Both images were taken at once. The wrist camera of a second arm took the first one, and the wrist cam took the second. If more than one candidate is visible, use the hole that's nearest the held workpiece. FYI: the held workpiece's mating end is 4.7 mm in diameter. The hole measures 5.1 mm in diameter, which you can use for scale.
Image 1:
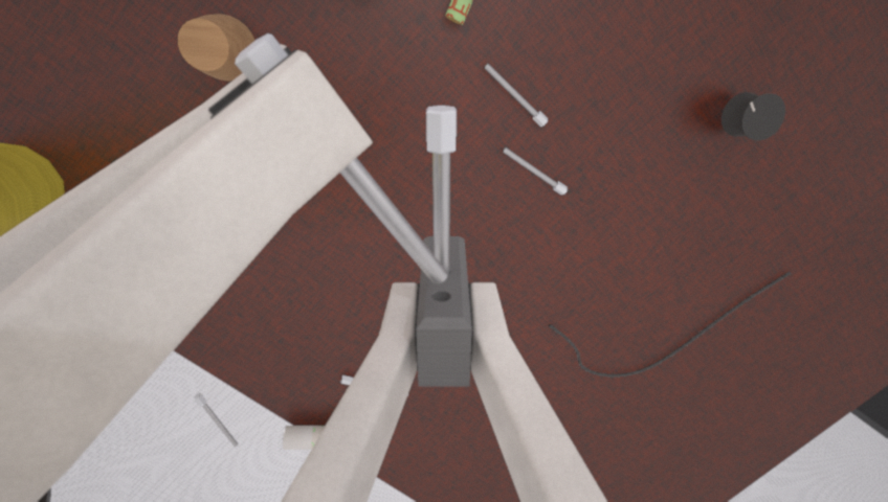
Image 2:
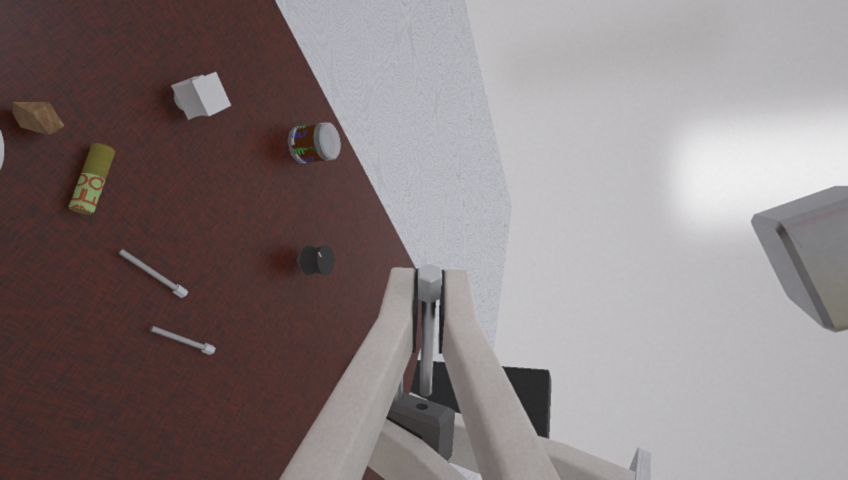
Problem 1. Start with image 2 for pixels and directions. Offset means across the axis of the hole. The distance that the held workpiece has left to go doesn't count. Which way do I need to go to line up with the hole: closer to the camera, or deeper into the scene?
Deeper into the scene.
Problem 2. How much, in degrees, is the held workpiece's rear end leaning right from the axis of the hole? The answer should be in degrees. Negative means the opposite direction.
-1
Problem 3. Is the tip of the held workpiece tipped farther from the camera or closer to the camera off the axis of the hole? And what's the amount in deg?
32° farther
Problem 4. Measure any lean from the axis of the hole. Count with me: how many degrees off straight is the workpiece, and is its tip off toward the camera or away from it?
32 degrees, away from the camera.
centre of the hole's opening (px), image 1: (441, 295)
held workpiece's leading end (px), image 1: (440, 277)
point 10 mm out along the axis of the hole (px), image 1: (441, 264)
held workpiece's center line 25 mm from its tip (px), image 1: (387, 213)
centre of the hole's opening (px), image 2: (421, 406)
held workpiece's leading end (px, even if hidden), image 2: (425, 391)
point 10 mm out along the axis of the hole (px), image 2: (423, 383)
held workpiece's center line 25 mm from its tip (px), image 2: (426, 355)
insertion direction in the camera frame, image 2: [-0.06, 0.99, 0.15]
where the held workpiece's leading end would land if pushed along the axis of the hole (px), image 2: (424, 407)
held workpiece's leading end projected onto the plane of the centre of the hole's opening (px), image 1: (440, 299)
